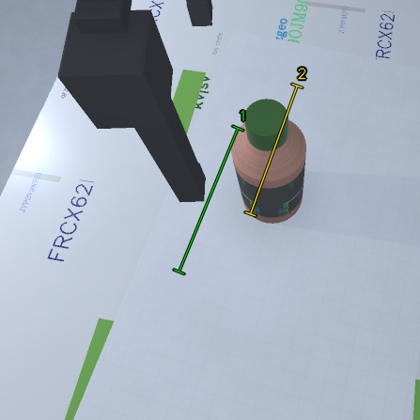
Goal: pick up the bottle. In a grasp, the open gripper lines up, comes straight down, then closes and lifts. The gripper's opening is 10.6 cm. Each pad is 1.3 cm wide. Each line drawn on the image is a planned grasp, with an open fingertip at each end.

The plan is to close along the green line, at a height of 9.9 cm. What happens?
A finger hits the bottle on the way in.
